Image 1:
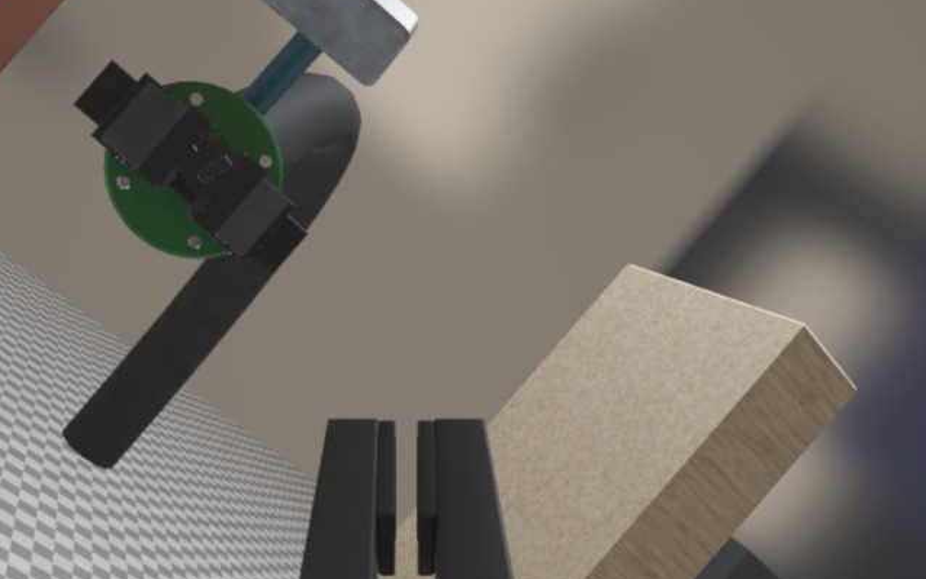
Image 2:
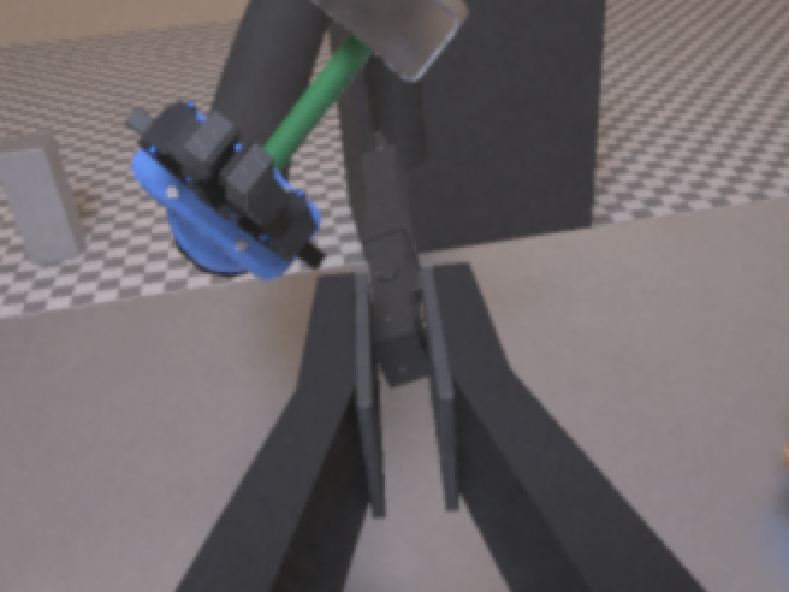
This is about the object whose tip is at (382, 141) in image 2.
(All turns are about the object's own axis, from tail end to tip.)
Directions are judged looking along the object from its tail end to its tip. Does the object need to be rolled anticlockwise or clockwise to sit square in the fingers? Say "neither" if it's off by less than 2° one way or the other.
clockwise
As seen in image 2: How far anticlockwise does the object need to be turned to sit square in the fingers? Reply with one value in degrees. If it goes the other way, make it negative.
-16
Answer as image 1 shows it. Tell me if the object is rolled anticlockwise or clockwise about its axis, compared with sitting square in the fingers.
clockwise
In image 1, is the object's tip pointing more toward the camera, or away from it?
toward
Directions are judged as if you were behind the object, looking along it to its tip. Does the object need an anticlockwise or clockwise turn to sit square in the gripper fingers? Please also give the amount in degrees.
clockwise, 16°
